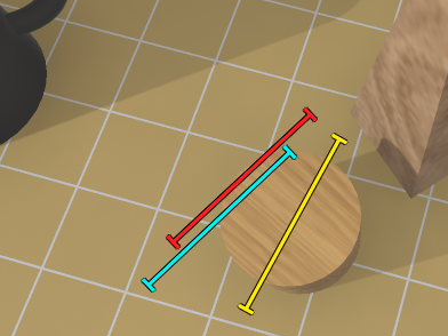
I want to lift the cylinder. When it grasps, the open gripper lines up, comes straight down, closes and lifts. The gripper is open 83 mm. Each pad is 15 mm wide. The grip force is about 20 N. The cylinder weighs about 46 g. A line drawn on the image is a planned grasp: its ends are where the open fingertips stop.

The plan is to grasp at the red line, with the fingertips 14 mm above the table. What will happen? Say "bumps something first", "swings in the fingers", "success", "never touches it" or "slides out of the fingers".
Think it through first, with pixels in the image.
Open fingertips: [173, 242] and [310, 114]
Way in: clear.
The fingers overlap it by 17 mm from their tips.
They meet a corner or a slope.
That's too steep for friction to hold.
Answer: slides out of the fingers
